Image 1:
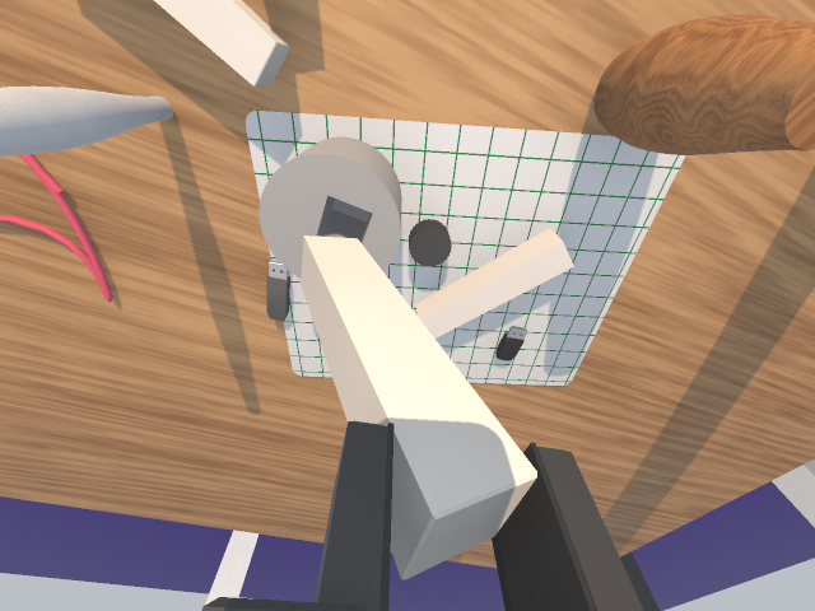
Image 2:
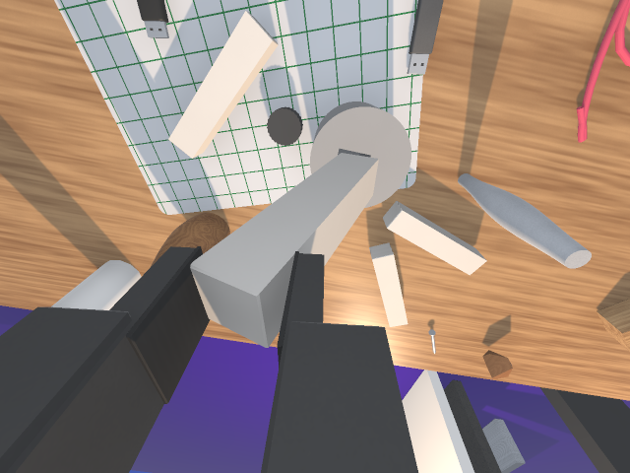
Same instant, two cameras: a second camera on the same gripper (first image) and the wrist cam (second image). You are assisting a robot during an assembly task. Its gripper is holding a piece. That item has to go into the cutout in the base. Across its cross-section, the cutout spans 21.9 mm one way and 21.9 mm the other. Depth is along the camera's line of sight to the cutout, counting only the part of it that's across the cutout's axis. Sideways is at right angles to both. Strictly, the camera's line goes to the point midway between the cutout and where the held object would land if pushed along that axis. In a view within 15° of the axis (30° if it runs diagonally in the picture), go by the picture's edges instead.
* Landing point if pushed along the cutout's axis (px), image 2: x=353, y=160
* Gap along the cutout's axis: 29.4 mm
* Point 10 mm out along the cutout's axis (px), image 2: x=351, y=172
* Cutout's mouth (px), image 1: x=343, y=225
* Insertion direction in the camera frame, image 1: [-0.01, -0.57, 0.83]
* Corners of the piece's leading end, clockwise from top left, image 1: x=304, y=236, x=355, y=239, x=349, y=282, x=302, y=282

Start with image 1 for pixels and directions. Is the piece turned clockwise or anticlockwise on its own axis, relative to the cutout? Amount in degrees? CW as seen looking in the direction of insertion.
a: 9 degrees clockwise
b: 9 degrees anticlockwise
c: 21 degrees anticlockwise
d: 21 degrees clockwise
b

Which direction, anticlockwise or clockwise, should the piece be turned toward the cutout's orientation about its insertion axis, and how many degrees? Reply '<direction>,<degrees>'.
clockwise,9
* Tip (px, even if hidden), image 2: x=357, y=174
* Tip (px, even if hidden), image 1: x=328, y=261
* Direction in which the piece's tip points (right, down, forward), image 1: [-0.41, -0.54, 0.74]
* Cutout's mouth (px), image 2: x=350, y=167

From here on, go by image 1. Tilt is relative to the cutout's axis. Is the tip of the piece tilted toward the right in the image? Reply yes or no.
no
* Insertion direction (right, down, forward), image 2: [0.05, -0.52, 0.85]
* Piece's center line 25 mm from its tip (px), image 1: x=344, y=291

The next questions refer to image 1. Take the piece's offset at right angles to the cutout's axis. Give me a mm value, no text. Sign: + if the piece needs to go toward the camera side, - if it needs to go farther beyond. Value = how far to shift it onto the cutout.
5.1

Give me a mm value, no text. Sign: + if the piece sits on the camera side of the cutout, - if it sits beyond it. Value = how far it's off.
-5.1
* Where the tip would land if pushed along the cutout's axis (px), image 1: x=340, y=234

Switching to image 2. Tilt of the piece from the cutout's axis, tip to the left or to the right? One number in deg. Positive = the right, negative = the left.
23
